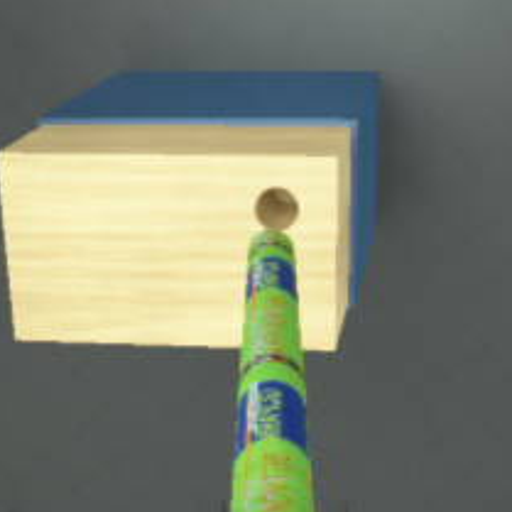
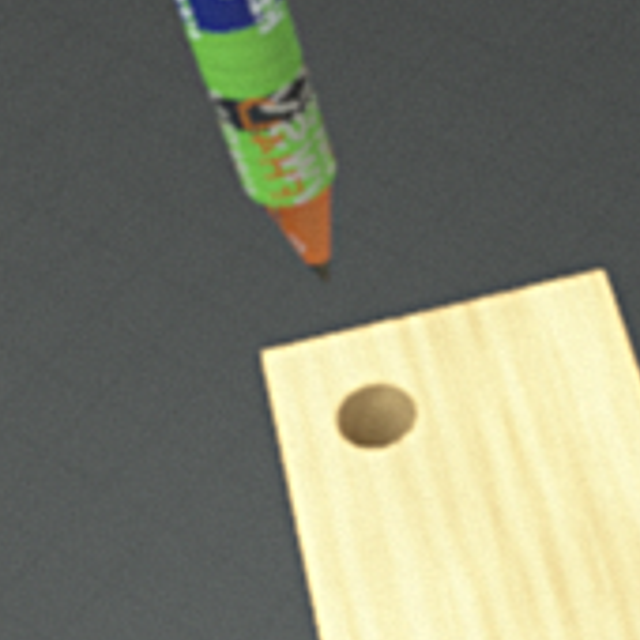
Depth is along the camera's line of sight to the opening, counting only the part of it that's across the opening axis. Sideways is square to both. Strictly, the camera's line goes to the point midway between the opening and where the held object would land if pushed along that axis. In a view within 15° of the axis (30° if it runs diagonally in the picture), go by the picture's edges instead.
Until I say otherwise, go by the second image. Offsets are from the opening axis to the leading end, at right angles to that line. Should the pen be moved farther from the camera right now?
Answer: No

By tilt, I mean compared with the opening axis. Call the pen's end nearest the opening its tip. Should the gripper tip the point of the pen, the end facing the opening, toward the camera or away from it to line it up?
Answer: Away from it

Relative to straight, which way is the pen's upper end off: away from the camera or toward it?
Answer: Its upper end is off away from the camera.
